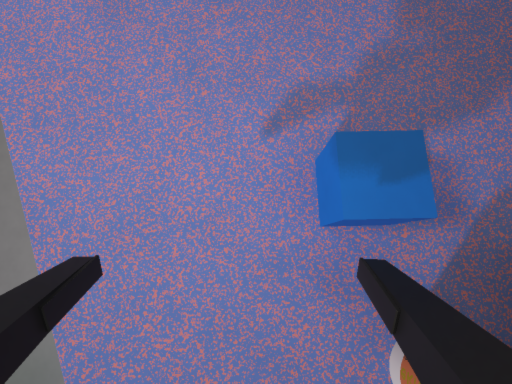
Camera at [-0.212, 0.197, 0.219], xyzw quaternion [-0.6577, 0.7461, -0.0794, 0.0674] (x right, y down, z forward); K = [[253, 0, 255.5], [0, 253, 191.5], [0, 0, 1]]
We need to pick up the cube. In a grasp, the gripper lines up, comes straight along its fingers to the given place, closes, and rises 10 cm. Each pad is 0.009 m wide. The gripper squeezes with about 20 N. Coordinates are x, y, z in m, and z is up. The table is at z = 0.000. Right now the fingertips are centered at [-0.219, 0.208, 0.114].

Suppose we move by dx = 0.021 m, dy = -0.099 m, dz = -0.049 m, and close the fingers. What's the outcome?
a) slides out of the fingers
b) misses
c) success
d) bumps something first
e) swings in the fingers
b

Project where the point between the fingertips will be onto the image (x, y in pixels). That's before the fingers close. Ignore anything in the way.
[393, 204]

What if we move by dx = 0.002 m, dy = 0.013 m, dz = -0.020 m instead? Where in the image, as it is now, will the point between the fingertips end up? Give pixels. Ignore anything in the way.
[205, 261]

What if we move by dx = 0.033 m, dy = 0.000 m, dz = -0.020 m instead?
[226, 195]
